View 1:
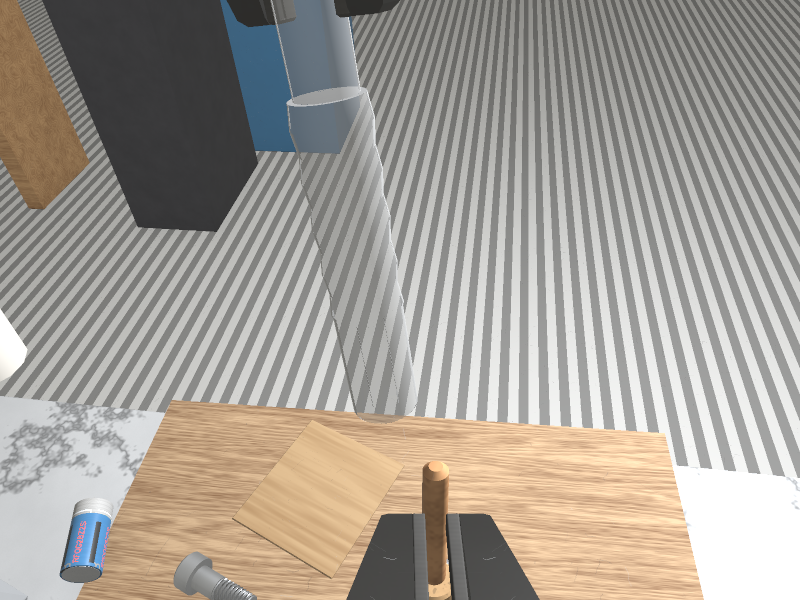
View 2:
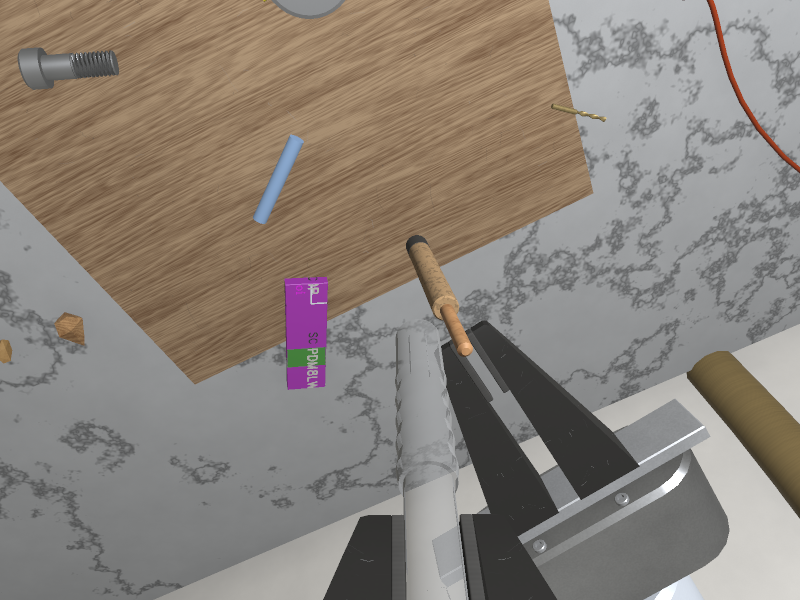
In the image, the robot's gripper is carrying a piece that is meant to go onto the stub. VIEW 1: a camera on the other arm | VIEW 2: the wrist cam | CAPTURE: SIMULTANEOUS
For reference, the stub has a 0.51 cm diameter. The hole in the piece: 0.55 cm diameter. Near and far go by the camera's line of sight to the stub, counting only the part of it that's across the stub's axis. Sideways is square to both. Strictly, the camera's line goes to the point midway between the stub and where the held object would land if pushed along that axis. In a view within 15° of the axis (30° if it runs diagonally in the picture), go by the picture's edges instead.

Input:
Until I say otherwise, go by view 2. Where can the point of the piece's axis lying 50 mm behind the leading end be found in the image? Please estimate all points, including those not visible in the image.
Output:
(425, 447)
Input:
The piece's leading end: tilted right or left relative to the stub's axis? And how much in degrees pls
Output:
Right, 7.0 degrees
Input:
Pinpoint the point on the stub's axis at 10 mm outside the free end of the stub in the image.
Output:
(473, 367)
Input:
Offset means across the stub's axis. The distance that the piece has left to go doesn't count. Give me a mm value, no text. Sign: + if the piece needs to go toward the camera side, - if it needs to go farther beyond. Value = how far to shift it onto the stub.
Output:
-12.6
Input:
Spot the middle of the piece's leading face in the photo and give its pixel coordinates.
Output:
(417, 337)
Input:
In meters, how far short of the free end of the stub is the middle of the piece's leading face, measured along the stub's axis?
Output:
0.0032 m
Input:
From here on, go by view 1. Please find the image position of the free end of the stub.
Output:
(435, 466)
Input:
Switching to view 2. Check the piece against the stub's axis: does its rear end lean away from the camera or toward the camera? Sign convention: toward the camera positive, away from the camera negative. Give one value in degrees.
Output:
-0.8
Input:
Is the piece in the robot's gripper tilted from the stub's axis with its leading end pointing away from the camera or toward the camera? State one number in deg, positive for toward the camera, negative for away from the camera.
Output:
0.8
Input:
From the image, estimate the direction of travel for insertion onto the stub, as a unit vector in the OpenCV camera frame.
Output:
[-0.12, -0.40, 0.91]
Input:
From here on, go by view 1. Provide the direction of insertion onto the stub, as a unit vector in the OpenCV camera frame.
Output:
[0.02, 0.87, 0.50]
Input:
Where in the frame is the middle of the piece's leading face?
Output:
(385, 402)
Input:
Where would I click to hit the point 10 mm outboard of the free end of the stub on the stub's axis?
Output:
(436, 425)
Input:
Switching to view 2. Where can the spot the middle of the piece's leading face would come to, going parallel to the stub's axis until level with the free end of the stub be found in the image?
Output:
(416, 333)
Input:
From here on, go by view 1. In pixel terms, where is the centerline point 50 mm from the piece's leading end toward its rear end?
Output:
(340, 168)
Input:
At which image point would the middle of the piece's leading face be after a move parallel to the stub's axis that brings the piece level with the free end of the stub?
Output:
(386, 414)
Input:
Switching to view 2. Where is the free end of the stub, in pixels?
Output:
(465, 351)
